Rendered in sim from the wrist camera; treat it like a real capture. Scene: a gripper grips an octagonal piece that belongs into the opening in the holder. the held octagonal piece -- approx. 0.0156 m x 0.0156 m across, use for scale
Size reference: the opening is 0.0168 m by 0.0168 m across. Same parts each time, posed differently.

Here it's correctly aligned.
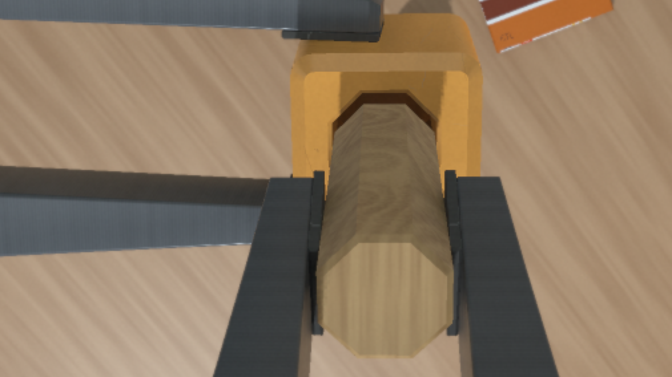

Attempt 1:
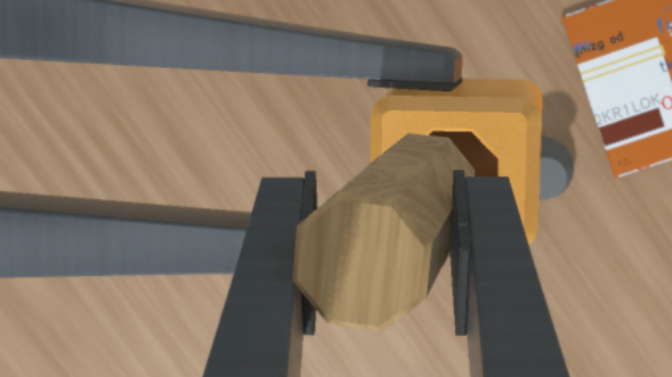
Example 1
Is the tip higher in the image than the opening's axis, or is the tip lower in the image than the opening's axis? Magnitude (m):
higher, 0.0042 m

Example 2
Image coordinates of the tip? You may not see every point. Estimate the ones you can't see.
x=423, y=183

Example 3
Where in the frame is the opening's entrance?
x=451, y=177

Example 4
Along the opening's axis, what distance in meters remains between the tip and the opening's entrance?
Unclear when looking along the axis: about 0.0200 to 0.0430 m. A side view would help.

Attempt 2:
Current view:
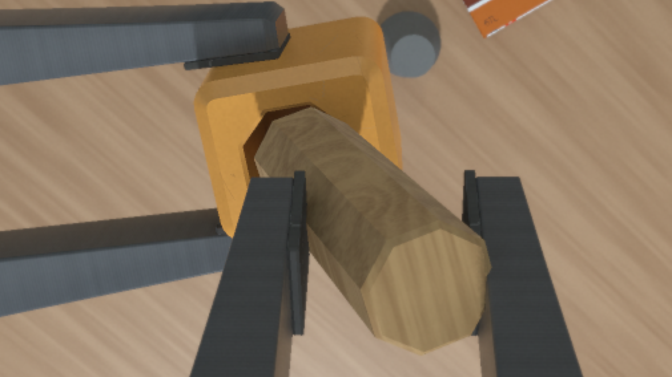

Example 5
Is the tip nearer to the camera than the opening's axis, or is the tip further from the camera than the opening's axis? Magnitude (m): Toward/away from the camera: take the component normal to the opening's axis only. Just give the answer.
nearer, 0.0015 m

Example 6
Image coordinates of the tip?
x=305, y=157

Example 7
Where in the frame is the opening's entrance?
x=297, y=159

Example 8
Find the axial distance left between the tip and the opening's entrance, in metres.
0.0031 m

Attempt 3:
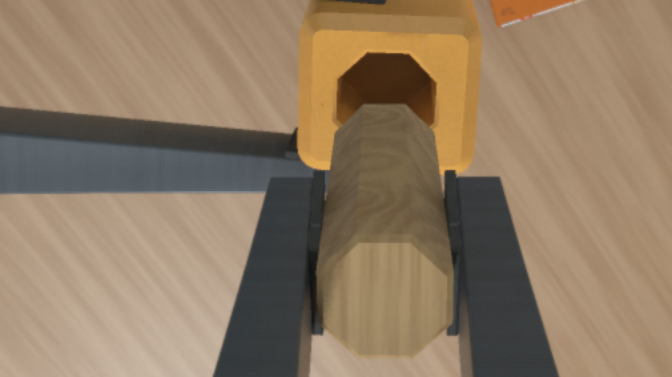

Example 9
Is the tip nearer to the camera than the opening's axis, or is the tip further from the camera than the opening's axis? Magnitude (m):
further, 0.0033 m

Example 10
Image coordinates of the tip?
x=384, y=150

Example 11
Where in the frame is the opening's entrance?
x=386, y=102

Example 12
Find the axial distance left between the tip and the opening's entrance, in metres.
0.0160 m

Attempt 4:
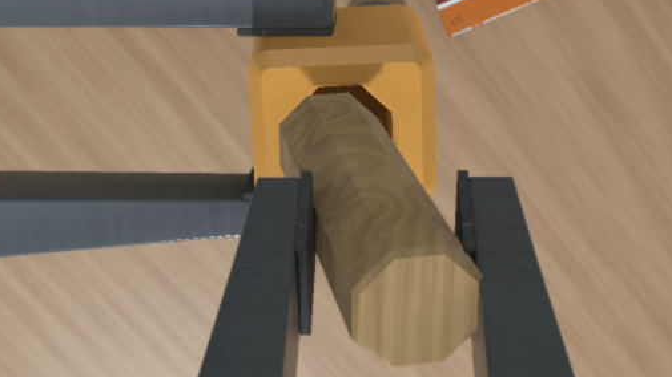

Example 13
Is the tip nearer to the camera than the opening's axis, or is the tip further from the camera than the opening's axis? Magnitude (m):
nearer, 0.0024 m

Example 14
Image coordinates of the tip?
x=327, y=139

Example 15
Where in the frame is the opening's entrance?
x=341, y=136

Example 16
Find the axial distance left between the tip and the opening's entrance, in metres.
0.0092 m

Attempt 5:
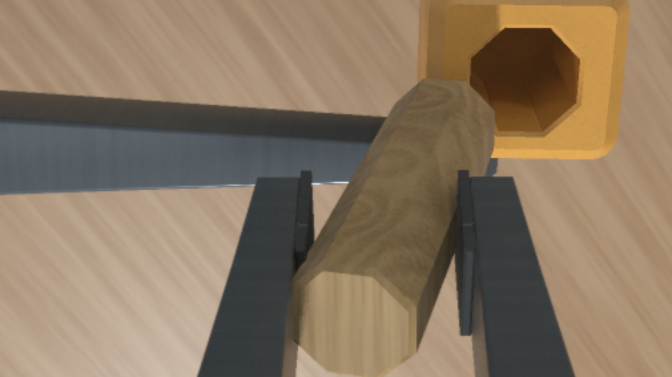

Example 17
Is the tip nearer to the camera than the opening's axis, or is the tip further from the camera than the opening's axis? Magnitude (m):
further, 0.0023 m

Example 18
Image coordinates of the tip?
x=445, y=124

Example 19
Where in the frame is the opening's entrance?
x=524, y=81

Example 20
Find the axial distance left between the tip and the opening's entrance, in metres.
0.0022 m

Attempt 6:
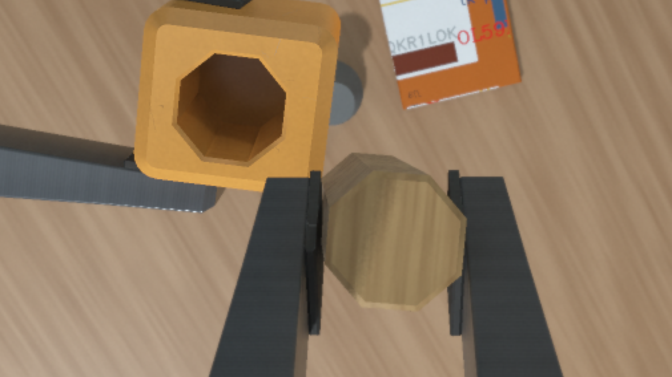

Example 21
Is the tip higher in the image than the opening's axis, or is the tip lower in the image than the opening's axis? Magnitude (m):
lower, 0.0147 m

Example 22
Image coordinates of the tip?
x=367, y=202

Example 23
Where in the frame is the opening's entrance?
x=230, y=109

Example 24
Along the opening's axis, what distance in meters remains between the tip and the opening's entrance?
Unclear when looking along the axis: about 0.0000 to 0.0150 m. A side view would help.

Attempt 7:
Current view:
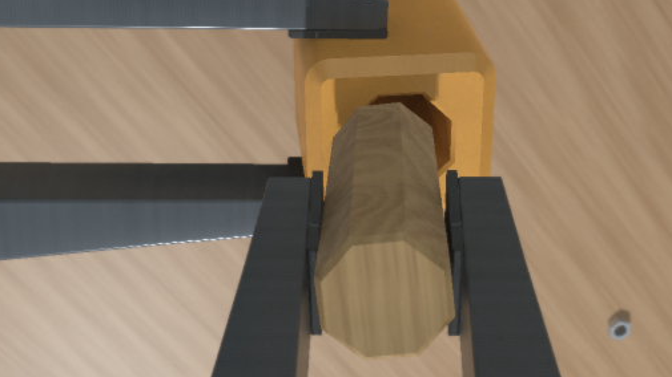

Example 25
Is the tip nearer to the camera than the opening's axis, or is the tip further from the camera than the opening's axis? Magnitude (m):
nearer, 0.0020 m

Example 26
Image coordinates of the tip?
x=384, y=150

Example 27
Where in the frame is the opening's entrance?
x=400, y=144

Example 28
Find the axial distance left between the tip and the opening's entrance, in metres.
0.0044 m
